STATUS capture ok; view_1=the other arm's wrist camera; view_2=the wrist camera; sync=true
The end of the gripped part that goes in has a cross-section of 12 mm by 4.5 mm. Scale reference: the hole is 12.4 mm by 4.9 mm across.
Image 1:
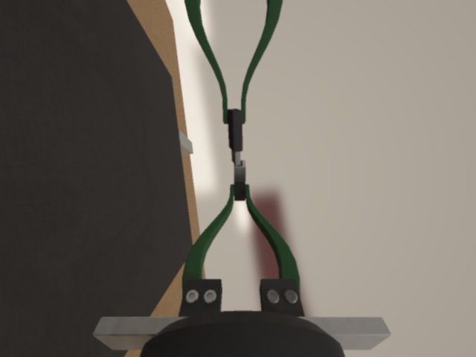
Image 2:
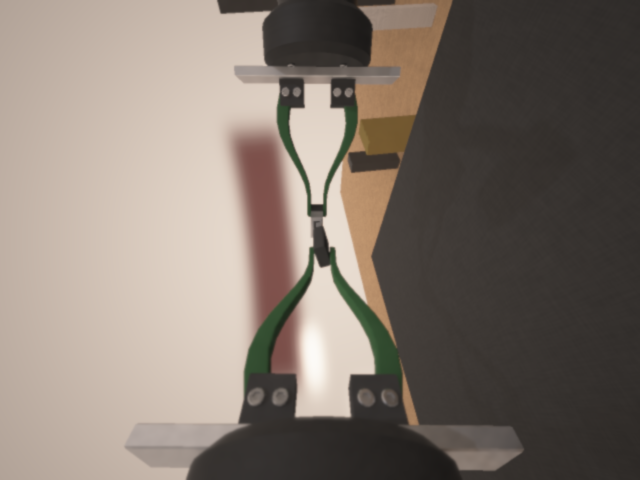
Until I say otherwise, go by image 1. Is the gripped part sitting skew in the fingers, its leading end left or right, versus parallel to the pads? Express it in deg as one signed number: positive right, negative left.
1.4
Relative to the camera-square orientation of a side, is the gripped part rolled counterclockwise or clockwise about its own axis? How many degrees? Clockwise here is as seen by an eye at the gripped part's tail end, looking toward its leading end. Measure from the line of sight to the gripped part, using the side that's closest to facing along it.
Hard to tell from this view: somewhere between 11.0 deg counterclockwise and 45.0 deg counterclockwise. I'd look again from closer, or from another side.
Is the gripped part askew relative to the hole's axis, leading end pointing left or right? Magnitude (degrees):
1.4 deg right
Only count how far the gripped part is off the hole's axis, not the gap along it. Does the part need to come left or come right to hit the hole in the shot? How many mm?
Right, 3 mm
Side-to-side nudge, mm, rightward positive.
3 mm
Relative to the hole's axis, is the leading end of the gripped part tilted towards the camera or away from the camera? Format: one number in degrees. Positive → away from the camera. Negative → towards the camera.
0.0
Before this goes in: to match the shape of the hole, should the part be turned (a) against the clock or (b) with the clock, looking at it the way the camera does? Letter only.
b
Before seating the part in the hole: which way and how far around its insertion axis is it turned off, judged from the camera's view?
counterclockwise 16.7°
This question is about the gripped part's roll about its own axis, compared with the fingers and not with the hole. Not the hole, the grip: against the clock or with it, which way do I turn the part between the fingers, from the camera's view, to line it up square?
with
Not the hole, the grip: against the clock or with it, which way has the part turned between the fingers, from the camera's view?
against
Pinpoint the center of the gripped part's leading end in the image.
[236, 162]
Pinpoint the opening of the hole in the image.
[239, 163]
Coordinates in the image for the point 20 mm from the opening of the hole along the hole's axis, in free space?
[239, 139]
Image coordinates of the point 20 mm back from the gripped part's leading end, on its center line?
[235, 139]
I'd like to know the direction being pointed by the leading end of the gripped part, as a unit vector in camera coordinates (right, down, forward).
[0.02, 0.89, 0.45]
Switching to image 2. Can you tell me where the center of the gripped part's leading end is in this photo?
[320, 228]
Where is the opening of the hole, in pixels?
[316, 228]
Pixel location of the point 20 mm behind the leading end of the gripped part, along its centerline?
[321, 240]
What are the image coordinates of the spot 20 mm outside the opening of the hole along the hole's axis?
[316, 240]
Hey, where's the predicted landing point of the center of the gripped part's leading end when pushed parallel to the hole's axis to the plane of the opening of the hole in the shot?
[320, 228]
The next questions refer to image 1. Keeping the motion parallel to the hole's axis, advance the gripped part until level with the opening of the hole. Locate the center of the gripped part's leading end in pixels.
[236, 163]
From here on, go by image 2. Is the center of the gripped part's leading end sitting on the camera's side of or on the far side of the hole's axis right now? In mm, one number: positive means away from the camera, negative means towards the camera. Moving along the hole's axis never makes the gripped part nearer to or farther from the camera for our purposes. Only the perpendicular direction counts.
0
